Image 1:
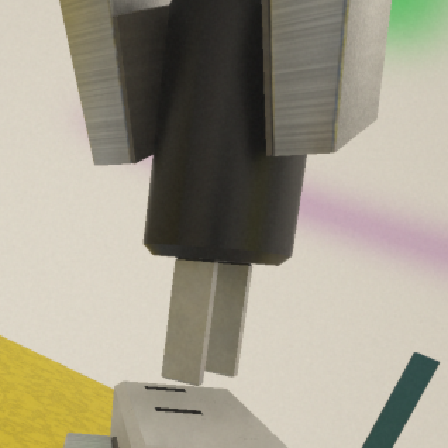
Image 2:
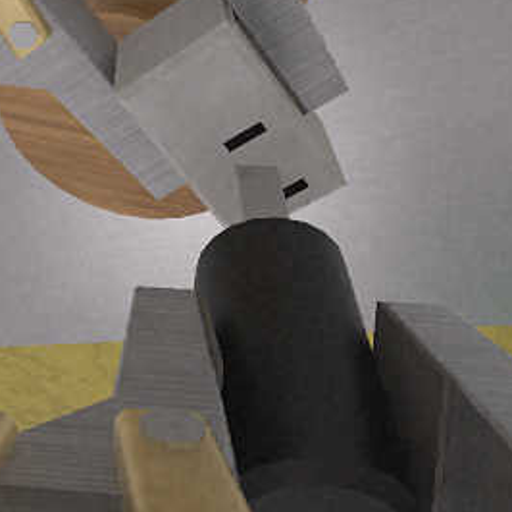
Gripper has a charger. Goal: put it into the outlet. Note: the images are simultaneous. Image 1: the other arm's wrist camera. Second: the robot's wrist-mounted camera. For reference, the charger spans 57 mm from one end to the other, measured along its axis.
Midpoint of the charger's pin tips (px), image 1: (200, 377)
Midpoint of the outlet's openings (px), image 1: (171, 399)
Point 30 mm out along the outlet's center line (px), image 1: (190, 208)
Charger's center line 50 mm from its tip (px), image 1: (242, 53)
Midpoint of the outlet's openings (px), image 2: (266, 165)
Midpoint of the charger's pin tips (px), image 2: (251, 201)
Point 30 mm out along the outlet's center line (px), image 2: (297, 292)
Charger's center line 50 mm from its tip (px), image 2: (299, 488)
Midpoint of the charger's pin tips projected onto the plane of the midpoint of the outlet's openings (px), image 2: (248, 189)
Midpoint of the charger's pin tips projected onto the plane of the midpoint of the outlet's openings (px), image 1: (198, 397)

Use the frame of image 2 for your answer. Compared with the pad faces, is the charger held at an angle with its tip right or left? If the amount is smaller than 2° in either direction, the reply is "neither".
neither

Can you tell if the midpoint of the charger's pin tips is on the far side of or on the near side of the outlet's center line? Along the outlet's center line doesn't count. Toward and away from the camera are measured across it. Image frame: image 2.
Far side

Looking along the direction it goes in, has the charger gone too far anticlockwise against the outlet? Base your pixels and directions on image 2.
No

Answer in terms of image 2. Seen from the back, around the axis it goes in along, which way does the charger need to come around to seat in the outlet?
Counterclockwise

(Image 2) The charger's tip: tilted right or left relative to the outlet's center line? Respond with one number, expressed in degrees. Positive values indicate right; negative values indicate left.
1

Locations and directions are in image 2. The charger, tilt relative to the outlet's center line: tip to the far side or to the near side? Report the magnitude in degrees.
Near side, 2°

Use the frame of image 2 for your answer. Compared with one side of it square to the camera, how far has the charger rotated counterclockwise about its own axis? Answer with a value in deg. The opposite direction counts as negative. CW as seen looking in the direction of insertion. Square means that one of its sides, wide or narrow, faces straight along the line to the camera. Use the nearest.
-14

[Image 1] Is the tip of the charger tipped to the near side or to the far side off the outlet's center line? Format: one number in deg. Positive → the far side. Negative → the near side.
-1

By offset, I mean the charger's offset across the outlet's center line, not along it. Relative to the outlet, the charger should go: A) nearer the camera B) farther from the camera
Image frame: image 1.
A

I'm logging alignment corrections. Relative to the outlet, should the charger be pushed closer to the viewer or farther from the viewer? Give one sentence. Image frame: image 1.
It should be pushed closer to the viewer.
